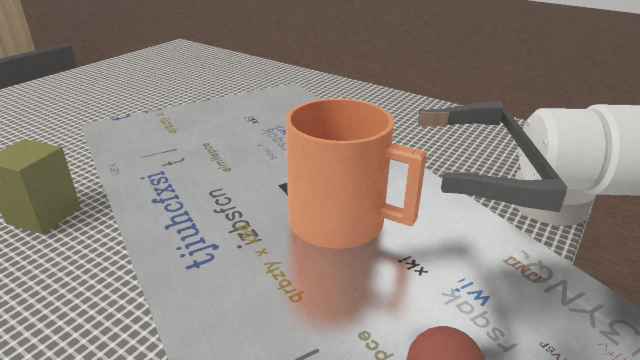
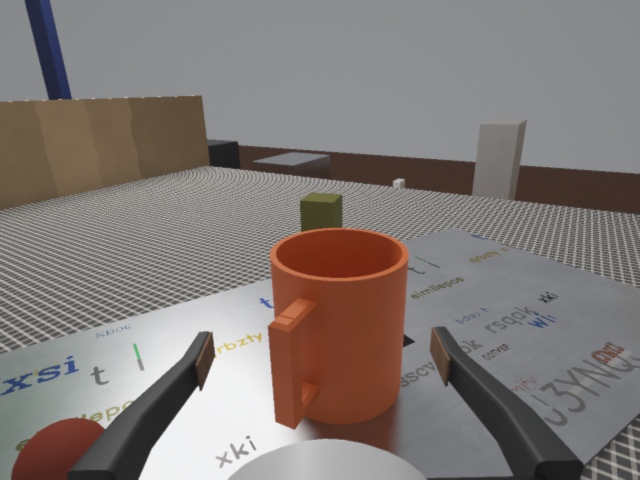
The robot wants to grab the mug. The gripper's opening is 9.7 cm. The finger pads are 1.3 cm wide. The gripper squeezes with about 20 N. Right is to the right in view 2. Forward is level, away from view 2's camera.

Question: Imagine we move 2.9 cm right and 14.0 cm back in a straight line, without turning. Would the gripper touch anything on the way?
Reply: No
